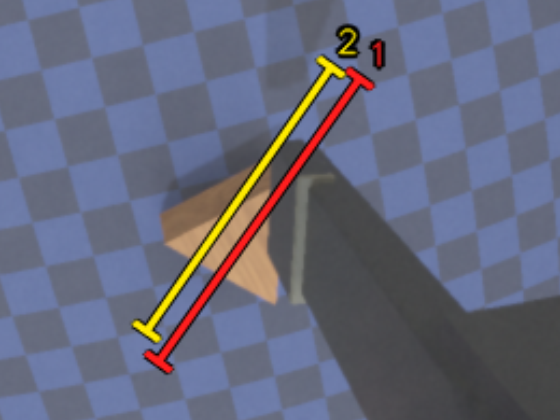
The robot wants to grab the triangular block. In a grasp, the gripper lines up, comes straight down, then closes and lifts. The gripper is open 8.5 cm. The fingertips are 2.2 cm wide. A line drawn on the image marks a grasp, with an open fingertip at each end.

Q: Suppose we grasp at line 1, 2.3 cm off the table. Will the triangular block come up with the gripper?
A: No.
